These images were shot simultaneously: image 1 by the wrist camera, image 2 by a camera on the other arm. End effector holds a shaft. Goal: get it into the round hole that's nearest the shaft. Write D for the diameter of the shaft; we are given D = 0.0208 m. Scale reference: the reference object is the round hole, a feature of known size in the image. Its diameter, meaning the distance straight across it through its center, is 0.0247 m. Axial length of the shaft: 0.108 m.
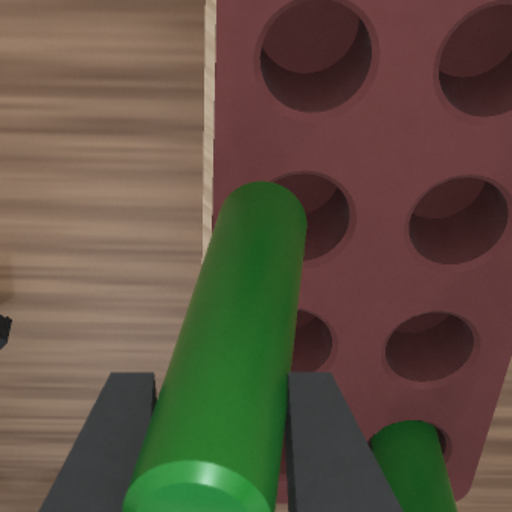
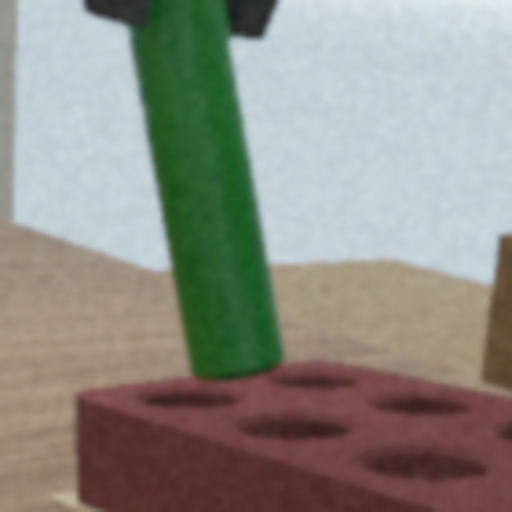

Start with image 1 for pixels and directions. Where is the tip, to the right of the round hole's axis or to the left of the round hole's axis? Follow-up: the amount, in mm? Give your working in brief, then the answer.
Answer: Tip at [262, 221], round hole at [300, 222]
Gap along the axis ≈ 11.6 mm
Pushed straight in, it lands at [261, 197]
Its miss has a component of 37.0 px to the left
Scale that way ≈ 4.06 px/mm
Offset = 37.0 / 4.06 = 9.1 mm
=> 9.1 mm left

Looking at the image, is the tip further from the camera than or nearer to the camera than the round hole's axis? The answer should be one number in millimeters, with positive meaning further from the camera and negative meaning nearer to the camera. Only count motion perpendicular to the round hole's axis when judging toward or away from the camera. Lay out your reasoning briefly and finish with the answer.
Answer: Image 1: tip at [262, 221], round hole at [300, 222]
Image 2: tip at [239, 373], round hole at [296, 425]
Let g be the gap along the axis, d the offset away from image 1's camera, and s the offset to the right in image 1
s ≈ -9.1 mm
In image 1 it looks -1.6 mm out along the axis: 0.5 g + 0.86 d + 0.03 s = -1.6
In image 2 it looks 11.0 mm out along the axis: 0.98 g - 0.15 d + 0.17 s = 11.0
Solving: g = 11.5 mm, d = -8.3 mm
=> -8.3

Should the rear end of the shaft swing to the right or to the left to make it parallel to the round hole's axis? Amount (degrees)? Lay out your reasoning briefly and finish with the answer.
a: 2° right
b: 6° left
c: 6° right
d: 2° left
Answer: Tip at [262, 221]
50 mm back along its center line: [240, 323]
If it were straight, that would be at [272, 353]
The difference has a component of 27.4 px to the left
At about 5.25 px/mm, that's 27.4 / 5.25 = 5.2 mm
Its rear end leans asin(5.2 / 50) = 6° that way, so its tip points to the right
=> c

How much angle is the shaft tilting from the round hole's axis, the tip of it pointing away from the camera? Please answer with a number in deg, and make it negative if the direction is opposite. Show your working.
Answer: Tip at [262, 221]
50 mm back along its center line: [240, 323]
If it were straight, that would be at [272, 353]
The difference has a component of 30.5 px nearer to the camera
At about 4.21 px/mm, that's 30.5 / 4.21 = 7.2 mm
Its rear end leans asin(7.2 / 50) = 8° that way, so its tip points further from the camera
=> +8
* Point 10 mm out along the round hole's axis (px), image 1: [303, 243]
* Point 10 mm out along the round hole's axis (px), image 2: [296, 380]
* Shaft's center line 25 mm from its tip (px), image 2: [219, 258]
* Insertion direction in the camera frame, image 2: [-0.02, 0.99, 0.17]
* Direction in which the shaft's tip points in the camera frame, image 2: [0.16, 0.97, 0.16]
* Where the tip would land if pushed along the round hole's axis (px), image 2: [239, 426]

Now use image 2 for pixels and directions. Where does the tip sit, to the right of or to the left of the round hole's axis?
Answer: Left
